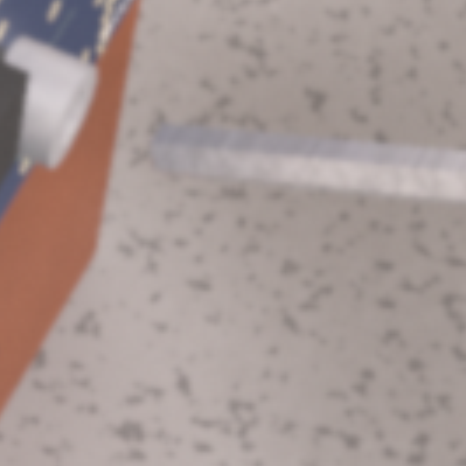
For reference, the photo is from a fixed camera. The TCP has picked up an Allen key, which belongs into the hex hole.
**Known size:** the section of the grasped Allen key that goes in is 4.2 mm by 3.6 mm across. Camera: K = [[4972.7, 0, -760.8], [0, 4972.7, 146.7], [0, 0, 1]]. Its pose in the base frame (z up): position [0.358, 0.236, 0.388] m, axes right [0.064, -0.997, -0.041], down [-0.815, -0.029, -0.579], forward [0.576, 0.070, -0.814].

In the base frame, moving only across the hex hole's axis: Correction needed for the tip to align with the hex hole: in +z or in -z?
-z
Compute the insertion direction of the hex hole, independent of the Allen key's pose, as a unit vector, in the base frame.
[0.45, 0.89, 0.00]
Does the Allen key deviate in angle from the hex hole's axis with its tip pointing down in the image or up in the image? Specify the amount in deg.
Down, 15°
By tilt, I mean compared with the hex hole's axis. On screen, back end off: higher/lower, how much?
Higher, 15°
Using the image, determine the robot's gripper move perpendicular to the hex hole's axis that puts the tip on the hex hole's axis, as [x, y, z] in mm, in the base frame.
[-0.1, 0.0, -0.7]
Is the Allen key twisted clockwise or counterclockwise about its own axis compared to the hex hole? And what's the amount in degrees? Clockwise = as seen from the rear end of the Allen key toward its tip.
Can't tell exactly from this view: somewhere between 19° clockwise and 11° counterclockwise. A closer look or another angle would help.
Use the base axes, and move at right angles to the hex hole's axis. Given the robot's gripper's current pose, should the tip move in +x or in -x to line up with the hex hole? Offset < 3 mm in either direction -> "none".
none
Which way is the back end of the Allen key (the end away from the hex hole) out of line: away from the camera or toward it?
Toward it
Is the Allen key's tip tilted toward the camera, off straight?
No.
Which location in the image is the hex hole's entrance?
[72, 117]
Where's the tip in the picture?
[161, 149]
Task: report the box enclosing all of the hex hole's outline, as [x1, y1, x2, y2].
[60, 91, 85, 143]
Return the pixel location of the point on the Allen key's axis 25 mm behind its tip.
[452, 177]
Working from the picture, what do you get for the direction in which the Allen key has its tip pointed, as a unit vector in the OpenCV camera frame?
[-0.72, -0.08, 0.69]
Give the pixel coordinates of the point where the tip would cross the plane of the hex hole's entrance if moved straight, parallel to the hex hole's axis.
[74, 111]
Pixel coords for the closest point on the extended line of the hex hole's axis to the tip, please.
[160, 155]
